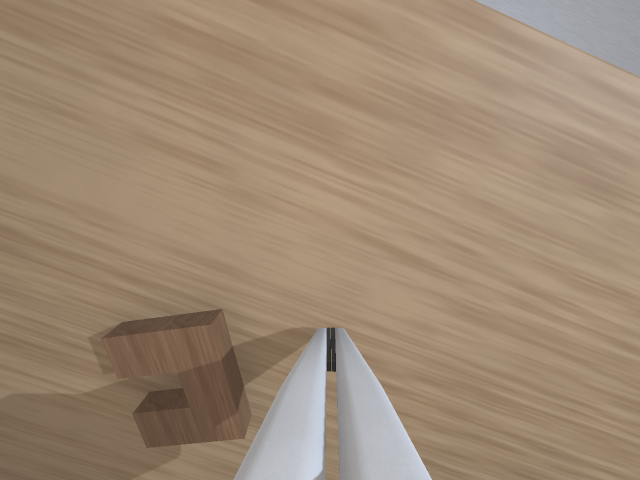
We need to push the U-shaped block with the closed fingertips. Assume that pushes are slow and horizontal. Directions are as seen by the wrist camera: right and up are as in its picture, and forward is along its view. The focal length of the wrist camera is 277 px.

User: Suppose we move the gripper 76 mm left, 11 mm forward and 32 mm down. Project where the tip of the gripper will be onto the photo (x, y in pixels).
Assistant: (196, 381)

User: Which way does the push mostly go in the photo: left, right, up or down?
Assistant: left

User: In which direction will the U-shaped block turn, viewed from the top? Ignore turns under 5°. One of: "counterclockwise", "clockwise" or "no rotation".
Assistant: no rotation
